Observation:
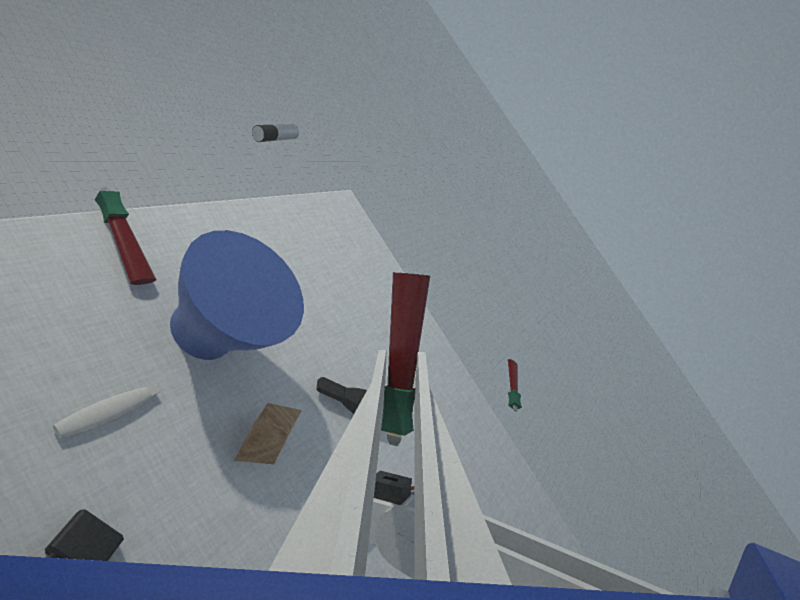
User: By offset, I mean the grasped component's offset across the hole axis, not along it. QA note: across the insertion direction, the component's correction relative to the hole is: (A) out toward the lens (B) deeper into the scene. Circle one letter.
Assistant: B
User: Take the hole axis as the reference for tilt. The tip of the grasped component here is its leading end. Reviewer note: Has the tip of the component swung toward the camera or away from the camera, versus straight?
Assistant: The tip has swung 2° toward the camera.
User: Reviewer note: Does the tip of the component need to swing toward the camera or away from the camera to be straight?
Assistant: The tip needs to swing 2° away from the camera.
